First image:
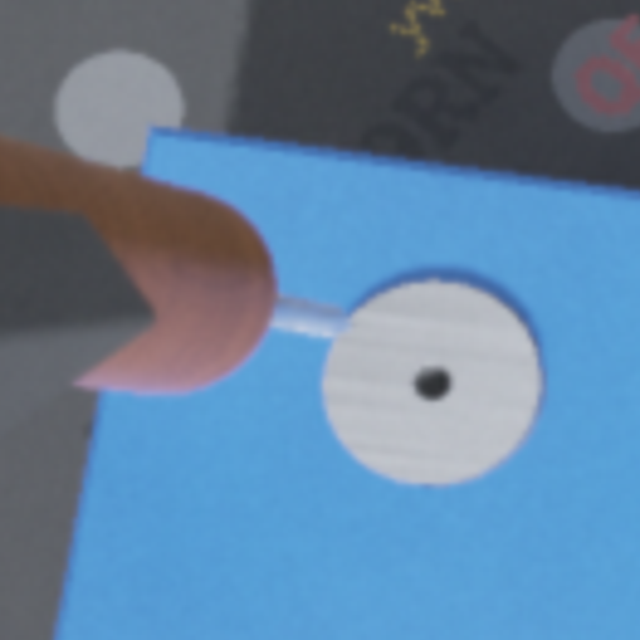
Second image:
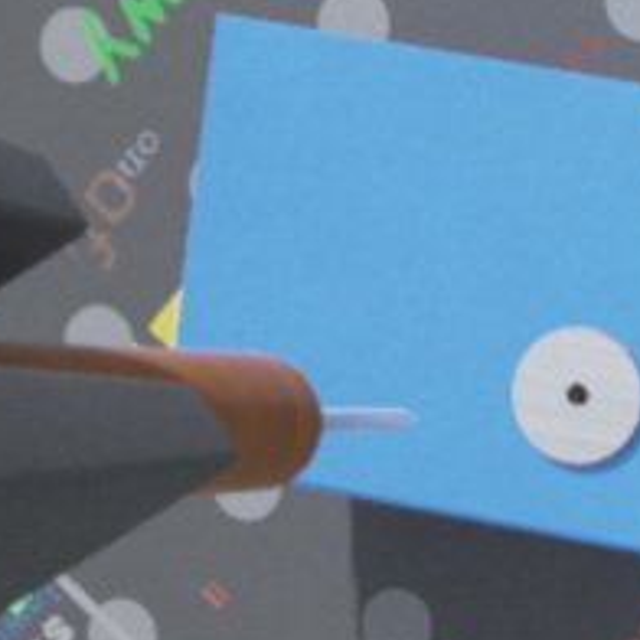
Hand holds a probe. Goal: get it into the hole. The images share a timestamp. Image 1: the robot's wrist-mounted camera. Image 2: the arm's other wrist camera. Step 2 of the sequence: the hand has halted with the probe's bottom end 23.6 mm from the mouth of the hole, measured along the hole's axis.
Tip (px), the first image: (350, 324)
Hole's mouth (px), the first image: (432, 382)
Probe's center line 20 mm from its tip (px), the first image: (188, 294)
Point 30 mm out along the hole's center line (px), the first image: (259, 346)
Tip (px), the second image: (416, 417)
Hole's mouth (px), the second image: (577, 395)
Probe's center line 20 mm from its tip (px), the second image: (274, 421)
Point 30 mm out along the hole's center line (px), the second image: (400, 399)
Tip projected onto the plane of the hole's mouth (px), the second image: (552, 412)
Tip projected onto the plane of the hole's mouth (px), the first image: (472, 355)
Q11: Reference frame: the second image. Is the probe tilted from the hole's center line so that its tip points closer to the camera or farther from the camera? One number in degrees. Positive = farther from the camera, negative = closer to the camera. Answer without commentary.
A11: +3
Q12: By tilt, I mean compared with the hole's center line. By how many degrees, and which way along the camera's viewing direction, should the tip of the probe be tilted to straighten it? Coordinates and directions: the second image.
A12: 3° toward the camera
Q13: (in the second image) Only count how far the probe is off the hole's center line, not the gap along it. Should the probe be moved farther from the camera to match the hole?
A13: No
